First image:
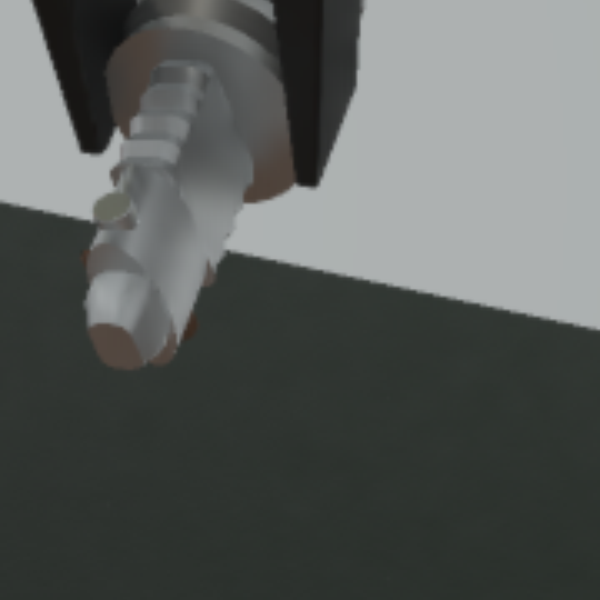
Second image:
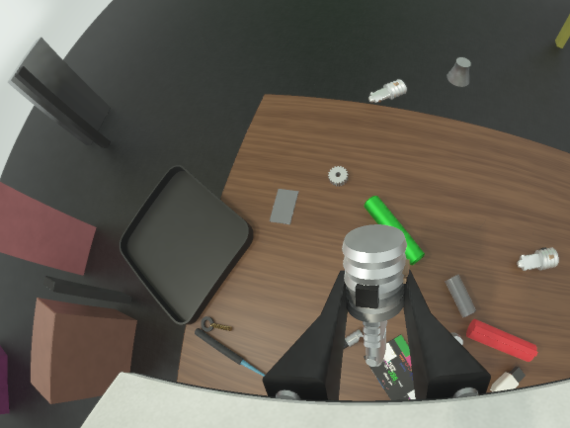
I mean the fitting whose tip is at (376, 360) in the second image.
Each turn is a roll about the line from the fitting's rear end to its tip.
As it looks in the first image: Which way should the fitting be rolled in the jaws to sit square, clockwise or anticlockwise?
Clockwise
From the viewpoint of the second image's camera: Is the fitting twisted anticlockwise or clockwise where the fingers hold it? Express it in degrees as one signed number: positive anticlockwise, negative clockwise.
-11
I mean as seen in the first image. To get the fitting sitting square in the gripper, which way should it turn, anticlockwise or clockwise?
Clockwise
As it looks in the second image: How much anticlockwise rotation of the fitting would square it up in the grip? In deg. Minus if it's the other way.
11
